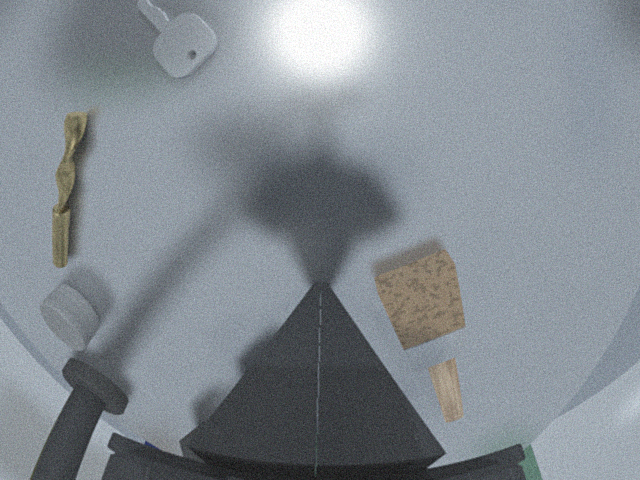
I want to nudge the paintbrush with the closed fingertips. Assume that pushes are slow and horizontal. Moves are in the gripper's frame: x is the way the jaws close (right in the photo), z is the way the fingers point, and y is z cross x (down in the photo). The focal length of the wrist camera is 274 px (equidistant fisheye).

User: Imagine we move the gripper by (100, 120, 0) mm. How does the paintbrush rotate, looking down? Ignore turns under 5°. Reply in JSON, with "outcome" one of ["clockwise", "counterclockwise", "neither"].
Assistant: {"outcome": "neither"}

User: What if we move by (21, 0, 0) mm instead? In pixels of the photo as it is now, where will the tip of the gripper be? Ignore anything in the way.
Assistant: (365, 296)

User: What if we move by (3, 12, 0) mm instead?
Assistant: (326, 313)
